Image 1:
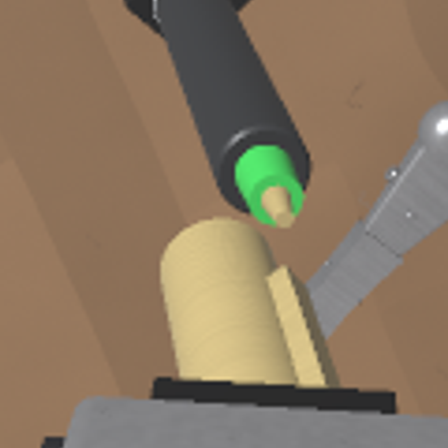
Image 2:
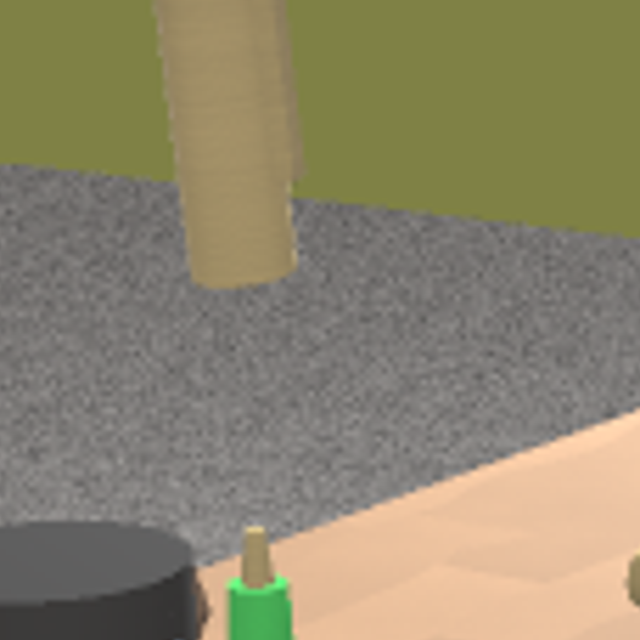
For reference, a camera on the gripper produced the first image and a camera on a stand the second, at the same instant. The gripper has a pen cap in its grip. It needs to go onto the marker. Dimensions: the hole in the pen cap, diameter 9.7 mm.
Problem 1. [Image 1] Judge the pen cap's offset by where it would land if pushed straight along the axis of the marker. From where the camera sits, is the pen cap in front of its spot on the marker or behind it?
in front
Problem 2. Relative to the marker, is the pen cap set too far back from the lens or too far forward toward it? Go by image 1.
Too far forward toward the lens, 11 mm.
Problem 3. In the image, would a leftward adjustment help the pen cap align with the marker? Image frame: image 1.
No
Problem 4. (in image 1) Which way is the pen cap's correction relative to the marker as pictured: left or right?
Right
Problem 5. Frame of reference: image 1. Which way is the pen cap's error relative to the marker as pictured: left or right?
Left
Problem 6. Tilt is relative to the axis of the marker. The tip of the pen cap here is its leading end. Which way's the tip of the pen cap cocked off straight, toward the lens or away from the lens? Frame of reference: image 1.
Toward
